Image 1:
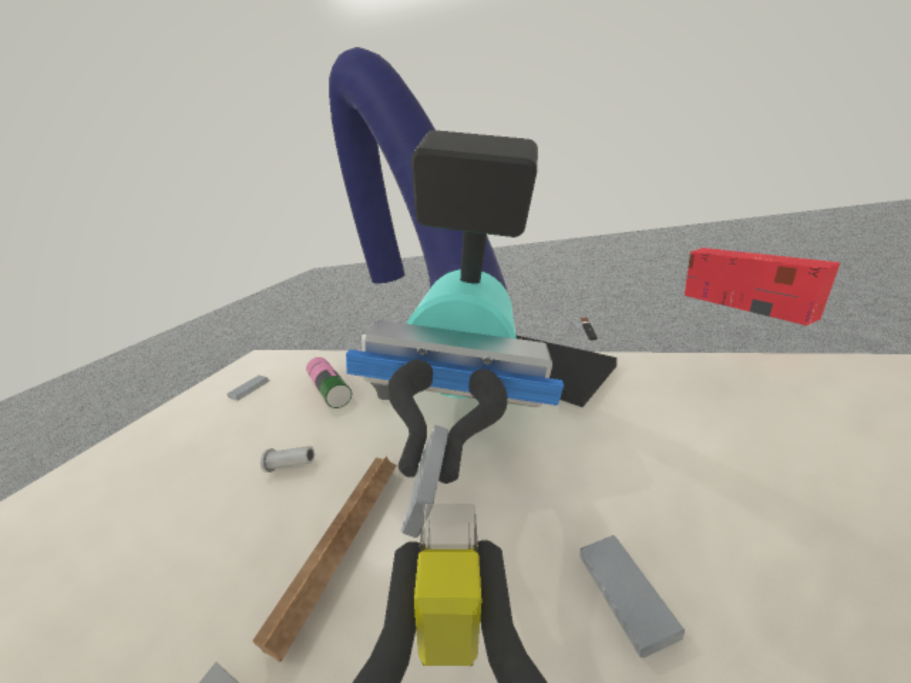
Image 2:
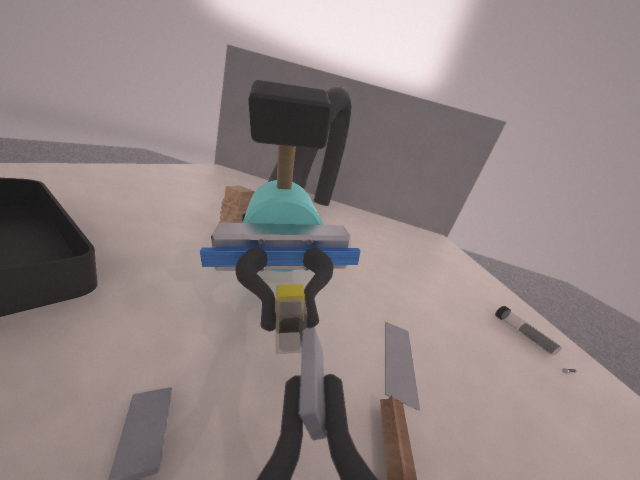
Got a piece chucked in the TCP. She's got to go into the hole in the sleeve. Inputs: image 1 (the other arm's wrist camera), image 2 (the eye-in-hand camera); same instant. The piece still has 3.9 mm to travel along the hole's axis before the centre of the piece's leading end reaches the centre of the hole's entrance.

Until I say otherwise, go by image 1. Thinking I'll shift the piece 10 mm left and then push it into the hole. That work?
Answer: No. That move goes the wrong way. Tilt the piece's rear end 7 degrees left, pivoting on its leading end. Turn it 19 degrees clockwise, as seen from its rear end. Move the piece 10 mm right. Then slide it straight in.
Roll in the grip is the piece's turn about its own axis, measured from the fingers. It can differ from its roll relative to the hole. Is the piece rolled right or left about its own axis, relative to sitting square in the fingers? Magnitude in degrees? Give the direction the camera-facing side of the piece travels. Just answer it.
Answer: Right, 13 degrees
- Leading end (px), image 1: [415, 520]
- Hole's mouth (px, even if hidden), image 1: [449, 534]
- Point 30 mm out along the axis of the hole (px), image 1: [450, 456]
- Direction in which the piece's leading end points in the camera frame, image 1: [-0.12, 0.41, -0.91]
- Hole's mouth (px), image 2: [290, 335]
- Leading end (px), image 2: [313, 340]
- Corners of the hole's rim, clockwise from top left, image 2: [279, 318], [303, 317], [301, 350], [278, 352]
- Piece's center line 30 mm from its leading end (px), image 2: [313, 414]
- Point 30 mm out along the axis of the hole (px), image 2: [294, 405]
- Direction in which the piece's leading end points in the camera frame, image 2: [-0.04, -0.43, 0.90]
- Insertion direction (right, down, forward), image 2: [-0.16, -0.43, 0.89]
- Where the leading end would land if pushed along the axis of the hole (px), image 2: [311, 333]
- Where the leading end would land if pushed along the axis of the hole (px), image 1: [414, 533]
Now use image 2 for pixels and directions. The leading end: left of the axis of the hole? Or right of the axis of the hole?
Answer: Right
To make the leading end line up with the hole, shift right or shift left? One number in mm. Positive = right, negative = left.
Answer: -10
